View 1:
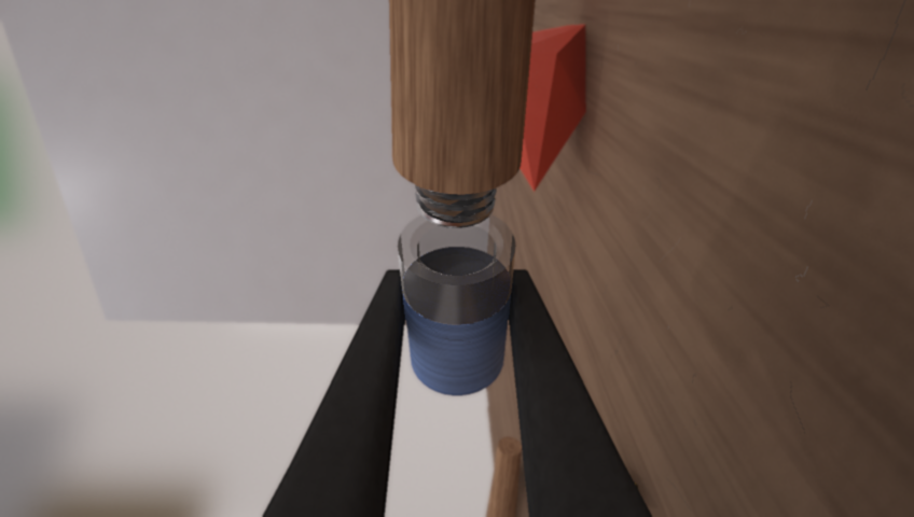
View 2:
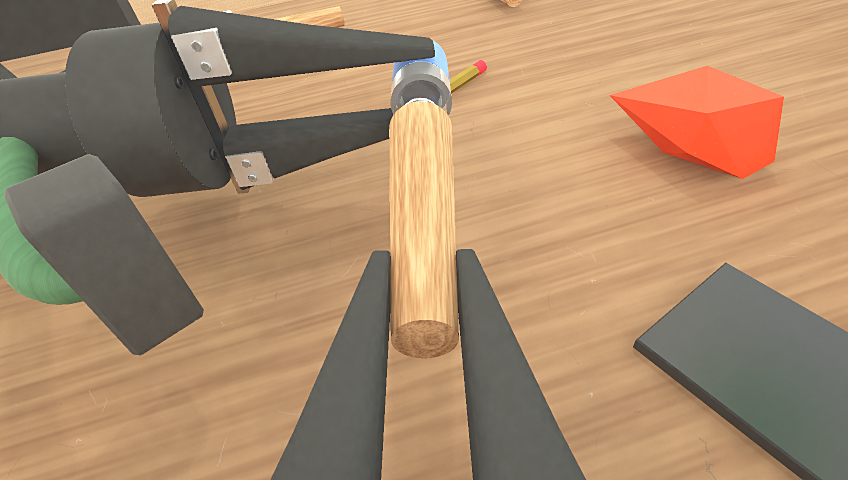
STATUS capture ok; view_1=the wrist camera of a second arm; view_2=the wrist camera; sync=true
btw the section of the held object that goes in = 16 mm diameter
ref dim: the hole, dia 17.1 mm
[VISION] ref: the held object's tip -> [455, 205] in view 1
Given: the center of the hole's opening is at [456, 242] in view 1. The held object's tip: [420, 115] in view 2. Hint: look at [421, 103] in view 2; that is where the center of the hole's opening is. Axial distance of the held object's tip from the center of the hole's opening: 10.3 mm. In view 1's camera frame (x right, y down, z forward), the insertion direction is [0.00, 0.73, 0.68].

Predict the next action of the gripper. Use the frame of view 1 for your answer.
It's lined up and straight, so guide it straight in.
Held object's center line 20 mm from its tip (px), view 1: [458, 111]
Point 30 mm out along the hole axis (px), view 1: [455, 111]
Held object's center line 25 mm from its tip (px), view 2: [421, 151]
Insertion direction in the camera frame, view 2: [-0.01, -0.68, 0.74]
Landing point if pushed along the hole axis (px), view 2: [420, 103]
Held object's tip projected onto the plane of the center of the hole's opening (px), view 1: [455, 244]
